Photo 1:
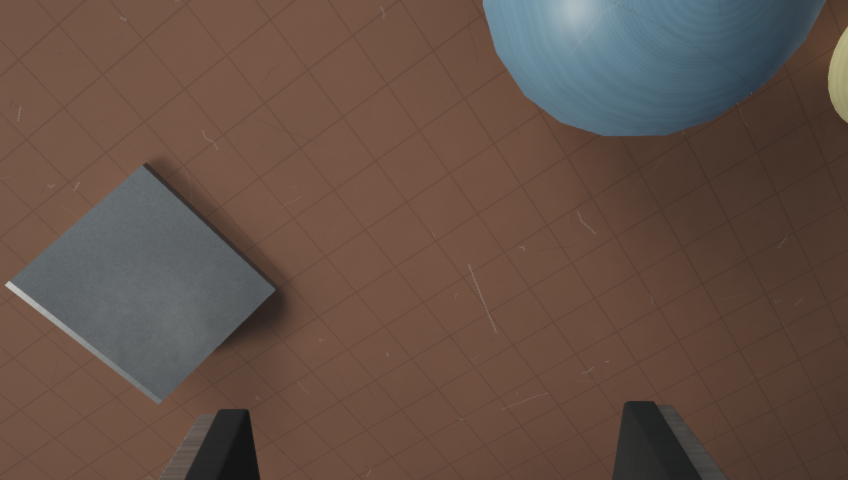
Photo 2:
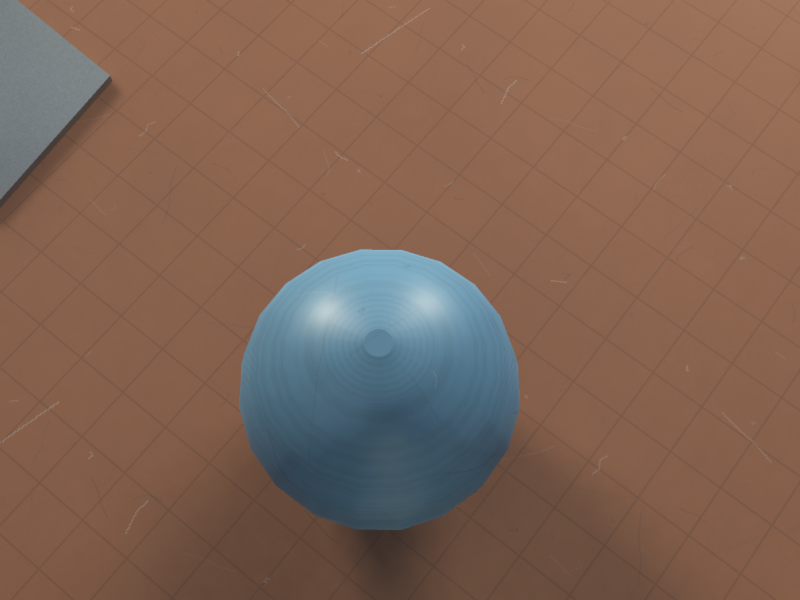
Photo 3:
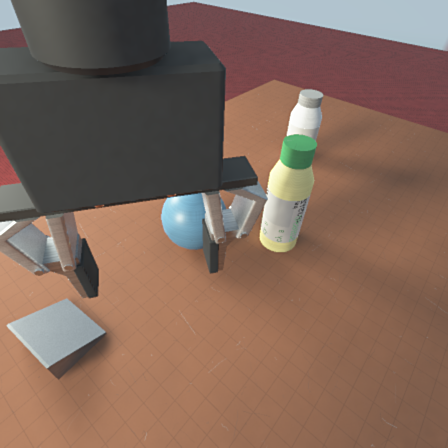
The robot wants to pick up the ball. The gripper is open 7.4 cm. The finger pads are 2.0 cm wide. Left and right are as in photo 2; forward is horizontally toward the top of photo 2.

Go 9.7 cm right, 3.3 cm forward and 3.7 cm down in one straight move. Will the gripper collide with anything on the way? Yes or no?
Yes
